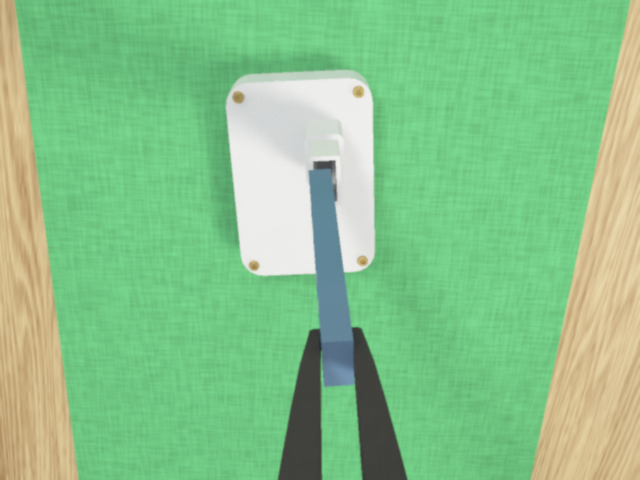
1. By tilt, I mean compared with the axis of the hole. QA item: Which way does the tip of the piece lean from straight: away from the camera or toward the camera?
The tip leans 10° toward the camera.
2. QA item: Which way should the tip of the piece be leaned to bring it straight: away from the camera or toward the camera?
The tip should be leaned 10° away from the camera.
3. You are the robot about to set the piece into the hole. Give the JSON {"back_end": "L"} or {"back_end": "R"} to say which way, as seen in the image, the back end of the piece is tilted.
{"back_end": "R"}
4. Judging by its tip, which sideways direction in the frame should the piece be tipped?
Right
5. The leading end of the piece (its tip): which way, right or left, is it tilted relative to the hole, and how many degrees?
Left, 3°
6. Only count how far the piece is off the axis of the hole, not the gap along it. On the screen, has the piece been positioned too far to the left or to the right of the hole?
It has been positioned too far to the left.
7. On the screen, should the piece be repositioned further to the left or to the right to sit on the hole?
It should be repositioned further to the right.
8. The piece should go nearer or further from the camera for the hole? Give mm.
Nearer, 2.1 mm.
